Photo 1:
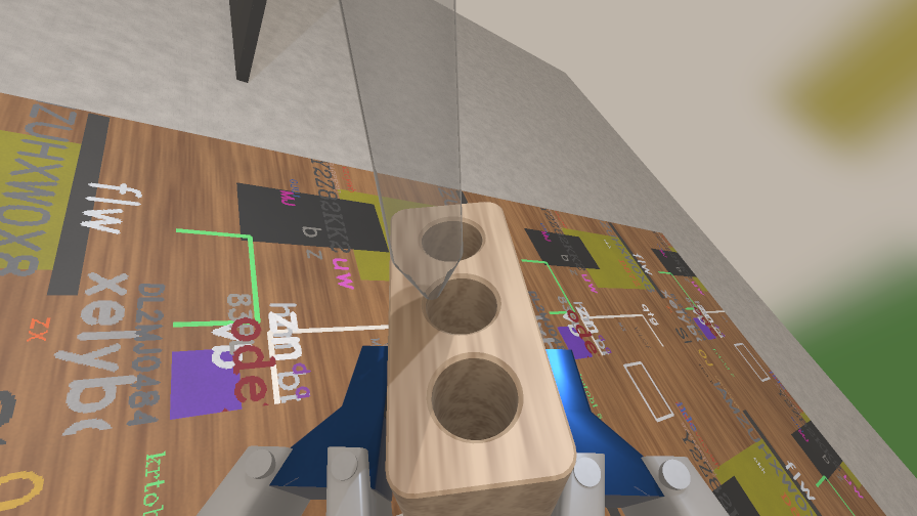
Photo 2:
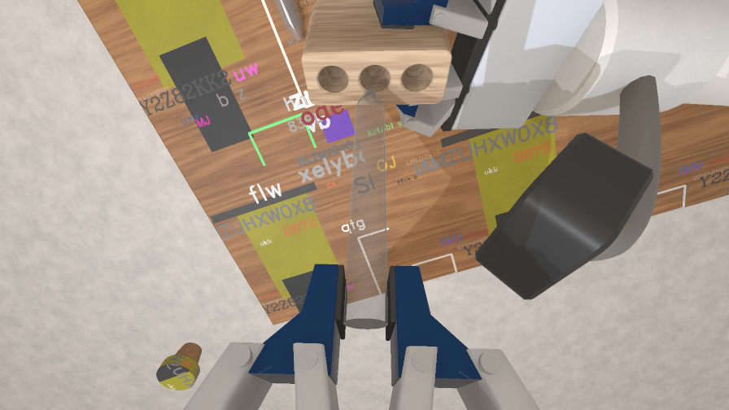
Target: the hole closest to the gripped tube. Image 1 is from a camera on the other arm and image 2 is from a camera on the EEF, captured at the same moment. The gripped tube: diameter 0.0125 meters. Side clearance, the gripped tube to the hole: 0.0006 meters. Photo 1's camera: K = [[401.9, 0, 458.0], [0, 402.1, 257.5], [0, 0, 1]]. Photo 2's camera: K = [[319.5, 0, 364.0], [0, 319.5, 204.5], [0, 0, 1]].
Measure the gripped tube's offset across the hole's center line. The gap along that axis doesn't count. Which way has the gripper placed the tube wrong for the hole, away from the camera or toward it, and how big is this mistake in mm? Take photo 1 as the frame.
Away from the camera, 1.9 mm.
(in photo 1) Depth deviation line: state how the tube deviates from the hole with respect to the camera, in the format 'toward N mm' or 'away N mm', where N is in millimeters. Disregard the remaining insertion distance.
away 1.9 mm
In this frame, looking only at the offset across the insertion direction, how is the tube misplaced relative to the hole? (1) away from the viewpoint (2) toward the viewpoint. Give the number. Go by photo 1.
1
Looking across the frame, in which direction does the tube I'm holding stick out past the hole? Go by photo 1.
To the left.
